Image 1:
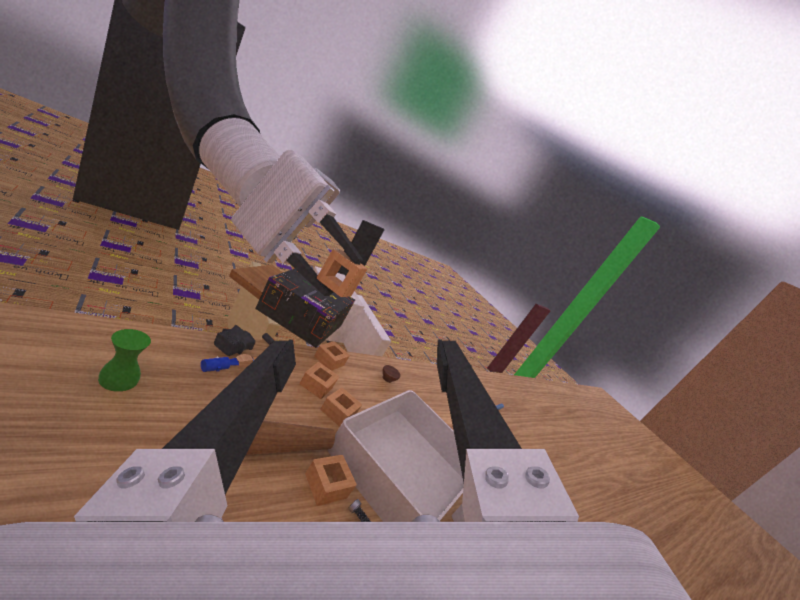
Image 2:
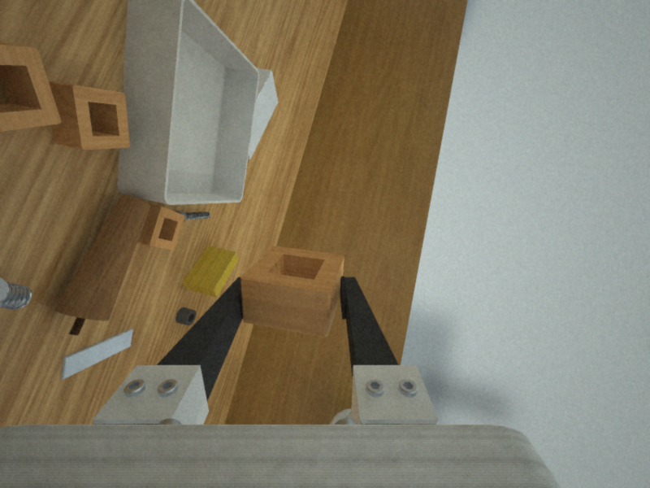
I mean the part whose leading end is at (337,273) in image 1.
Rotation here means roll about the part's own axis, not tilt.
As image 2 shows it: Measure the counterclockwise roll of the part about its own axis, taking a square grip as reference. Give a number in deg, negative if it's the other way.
-12.0
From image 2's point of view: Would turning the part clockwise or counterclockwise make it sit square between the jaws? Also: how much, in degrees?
counterclockwise, 12.0°
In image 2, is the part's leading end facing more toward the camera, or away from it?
away
